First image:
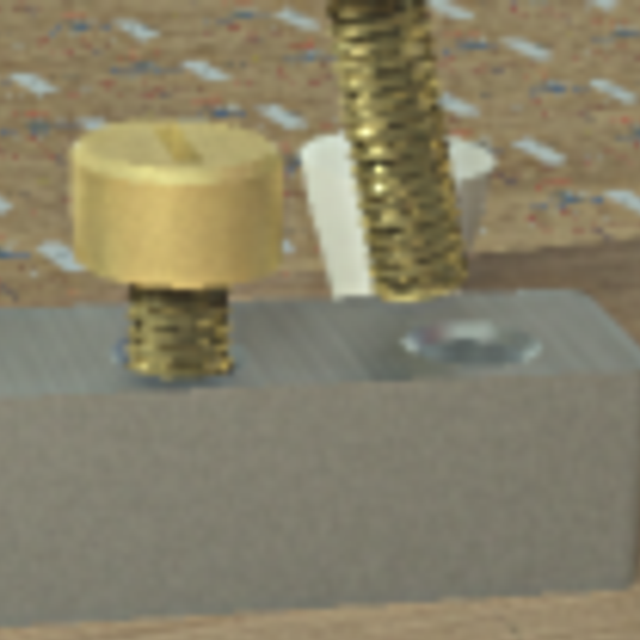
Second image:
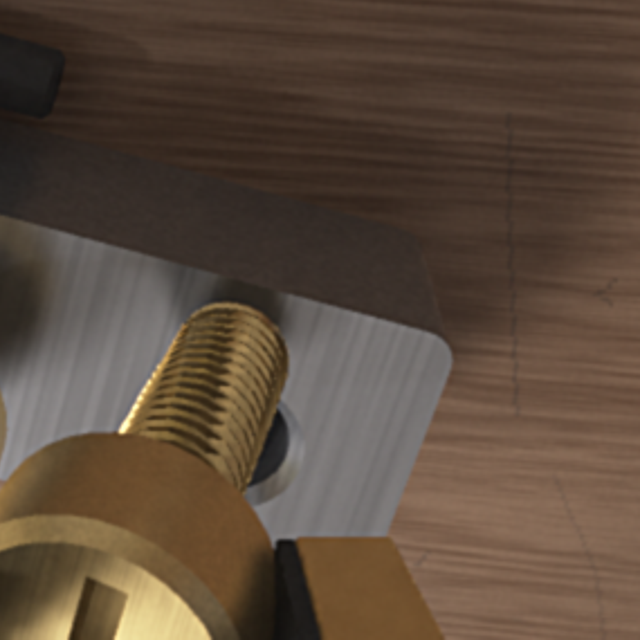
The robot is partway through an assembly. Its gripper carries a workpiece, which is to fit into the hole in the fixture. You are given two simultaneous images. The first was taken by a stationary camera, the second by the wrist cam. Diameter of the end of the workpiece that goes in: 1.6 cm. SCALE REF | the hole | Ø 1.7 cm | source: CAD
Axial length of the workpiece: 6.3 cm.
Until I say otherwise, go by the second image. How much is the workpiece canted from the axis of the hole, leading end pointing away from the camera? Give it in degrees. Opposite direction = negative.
2
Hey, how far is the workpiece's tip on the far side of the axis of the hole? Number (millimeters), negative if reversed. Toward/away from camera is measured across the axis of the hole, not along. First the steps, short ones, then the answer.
The second image: leading end at (233, 353), hole at (229, 446)
The first image: leading end at (420, 284), hole at (472, 343)
Let g be the gap along the axis, d the offset away from the second image's camera, and s the offset to the right in the second image
s ≈ -0.1 mm
In the second image it looks -12.0 mm out along the axis: 0.55 g + 0.83 d = -12.0
In the first image it looks 8.4 mm out along the axis: 0.96 g - 0.26 d + 0.15 s = 8.4
Solving: g = 4.1 mm, d = -17.2 mm
So: -17.2
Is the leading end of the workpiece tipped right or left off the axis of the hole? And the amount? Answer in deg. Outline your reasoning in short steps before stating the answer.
Leading end at (233, 353)
50 mm back along its center line: (123, 584)
If it were straight, that would be at (222, 611)
The difference has a component of 99.8 px left
At about 10.25 px/mm, that's 99.8 / 10.25 = 9.7 mm
Its tail end leans asin(9.7 / 50) = 11° that way, so its leading end points right
So: right, 11°
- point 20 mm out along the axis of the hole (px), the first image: (478, 207)
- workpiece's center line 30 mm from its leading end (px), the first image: (389, 85)
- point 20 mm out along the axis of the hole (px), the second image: (225, 536)
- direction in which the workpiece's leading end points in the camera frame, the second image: [0.27, -0.27, 0.92]
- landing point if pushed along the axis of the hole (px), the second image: (234, 338)
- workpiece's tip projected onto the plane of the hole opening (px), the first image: (419, 311)
